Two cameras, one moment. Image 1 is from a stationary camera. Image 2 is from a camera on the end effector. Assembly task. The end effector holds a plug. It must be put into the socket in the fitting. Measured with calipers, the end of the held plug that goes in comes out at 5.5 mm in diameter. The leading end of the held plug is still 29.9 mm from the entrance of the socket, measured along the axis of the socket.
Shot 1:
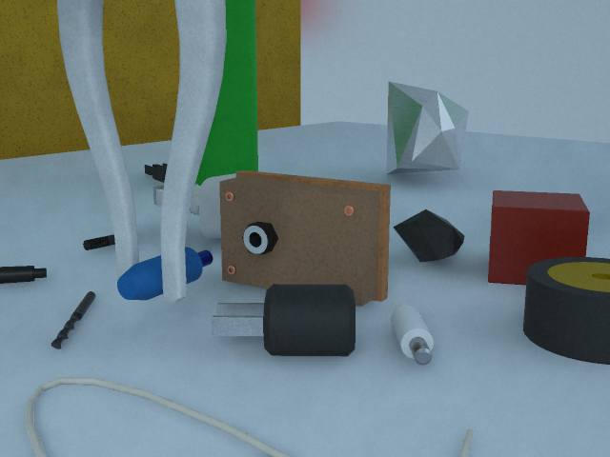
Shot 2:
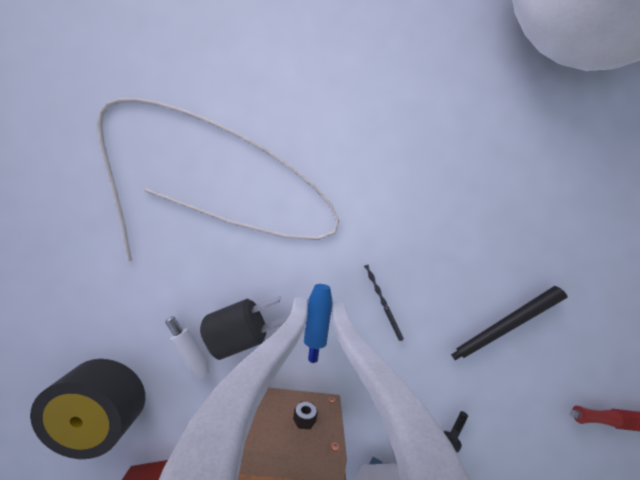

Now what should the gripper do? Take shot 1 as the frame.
It's lined up and straight, so push it straight in.
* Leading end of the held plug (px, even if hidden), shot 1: (208, 256)
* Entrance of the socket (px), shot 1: (255, 239)
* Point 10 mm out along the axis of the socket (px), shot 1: (240, 245)
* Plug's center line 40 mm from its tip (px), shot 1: (129, 286)
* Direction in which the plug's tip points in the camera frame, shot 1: [0.51, -0.21, 0.84]
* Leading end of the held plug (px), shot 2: (312, 361)
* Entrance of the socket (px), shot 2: (306, 410)
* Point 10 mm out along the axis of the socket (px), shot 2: (308, 393)
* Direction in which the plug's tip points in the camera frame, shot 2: [-0.12, 0.98, 0.17]
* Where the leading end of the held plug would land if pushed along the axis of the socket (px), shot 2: (306, 410)
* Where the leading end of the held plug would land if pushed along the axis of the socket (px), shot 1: (255, 239)
